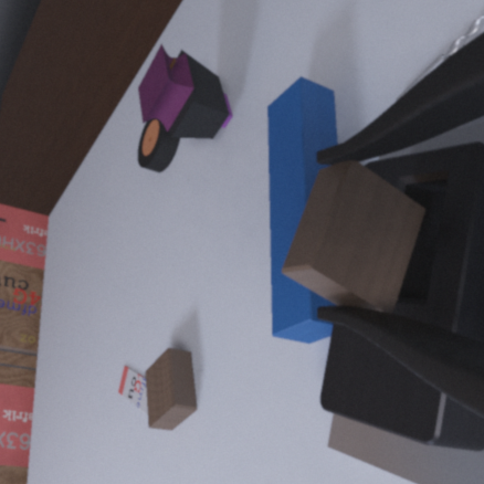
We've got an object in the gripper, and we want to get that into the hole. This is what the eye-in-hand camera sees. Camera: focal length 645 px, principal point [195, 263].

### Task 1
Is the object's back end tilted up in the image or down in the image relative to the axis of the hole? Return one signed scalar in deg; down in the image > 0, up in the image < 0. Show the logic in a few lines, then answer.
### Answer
Leading end at [393, 264]
30 mm back along its center line: [319, 217]
If it were straight, that would be at [315, 242]
The difference has a component of 24.4 px up in the image
At about 3.52 px/mm, that's 24.4 / 3.52 = 6.9 mm
Its back end leans asin(6.9 / 30) = 13° that way, so its leading end points down in the image
Final answer: -13
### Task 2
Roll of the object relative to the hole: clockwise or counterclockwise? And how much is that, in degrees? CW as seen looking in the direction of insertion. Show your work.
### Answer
Across its leading end, its midline runs from [376, 314] to [408, 217]
Matched to the hole, that would run from [373, 314] to [412, 216]
So it's rolled about 5° counterclockwise
Final answer: Counterclockwise, 5°
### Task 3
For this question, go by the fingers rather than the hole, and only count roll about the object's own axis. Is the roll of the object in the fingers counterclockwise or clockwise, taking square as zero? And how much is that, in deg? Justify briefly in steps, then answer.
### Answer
Across its leading end, its midline runs from [376, 314] to [408, 217]
Square in the fingers, that would run from [372, 314] to [413, 216]
So it's rolled about 7° counterclockwise
Final answer: Counterclockwise, 7°
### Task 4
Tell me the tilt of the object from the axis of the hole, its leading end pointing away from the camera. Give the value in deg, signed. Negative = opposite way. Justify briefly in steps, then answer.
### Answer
If it were straight, the object would be seen about 47° from end-on
It's seen about 54° from end-on
Its back end leans 54 - 47 = 7° away from the camera, so its leading end points towards the camera
Final answer: -7
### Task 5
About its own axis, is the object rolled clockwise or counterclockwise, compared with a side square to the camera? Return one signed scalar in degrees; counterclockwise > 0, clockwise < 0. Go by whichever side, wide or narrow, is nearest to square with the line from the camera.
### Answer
27
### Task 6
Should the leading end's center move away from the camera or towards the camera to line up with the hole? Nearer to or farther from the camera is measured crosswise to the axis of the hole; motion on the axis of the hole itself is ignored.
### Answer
Away
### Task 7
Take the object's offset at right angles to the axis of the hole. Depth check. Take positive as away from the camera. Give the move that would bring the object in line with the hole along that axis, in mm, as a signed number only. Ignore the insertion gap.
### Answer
+5.0
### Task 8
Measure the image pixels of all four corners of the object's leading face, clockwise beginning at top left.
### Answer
[393, 220], [424, 213], [392, 314], [362, 315]
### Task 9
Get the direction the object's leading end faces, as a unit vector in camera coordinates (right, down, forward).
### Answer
[0.82, 0.45, 0.36]
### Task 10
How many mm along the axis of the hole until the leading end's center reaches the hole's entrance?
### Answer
8.2 mm
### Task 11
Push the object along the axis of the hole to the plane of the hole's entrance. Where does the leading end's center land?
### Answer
[412, 270]
